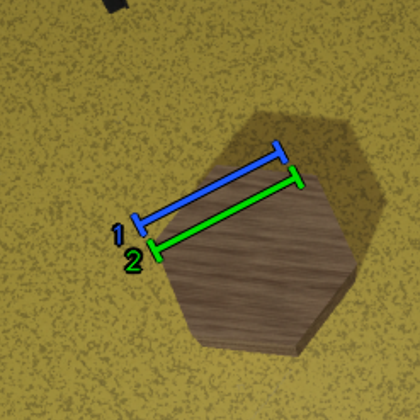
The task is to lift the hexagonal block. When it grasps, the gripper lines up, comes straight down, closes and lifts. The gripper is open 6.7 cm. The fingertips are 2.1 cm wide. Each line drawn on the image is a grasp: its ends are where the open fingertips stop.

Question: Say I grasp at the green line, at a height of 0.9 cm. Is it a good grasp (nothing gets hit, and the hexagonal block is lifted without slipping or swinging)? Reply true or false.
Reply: false
